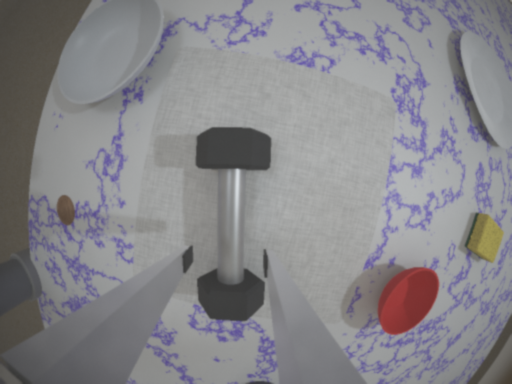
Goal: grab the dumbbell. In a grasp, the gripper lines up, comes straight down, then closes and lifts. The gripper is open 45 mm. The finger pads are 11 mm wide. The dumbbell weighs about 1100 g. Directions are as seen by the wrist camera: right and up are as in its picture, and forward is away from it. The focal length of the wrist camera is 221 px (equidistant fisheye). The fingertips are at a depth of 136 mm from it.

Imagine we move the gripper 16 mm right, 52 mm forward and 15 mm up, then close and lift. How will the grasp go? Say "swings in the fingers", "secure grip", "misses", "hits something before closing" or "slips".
hits something before closing

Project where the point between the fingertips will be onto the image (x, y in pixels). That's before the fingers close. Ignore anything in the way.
(253, 221)

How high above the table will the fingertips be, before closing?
30 mm
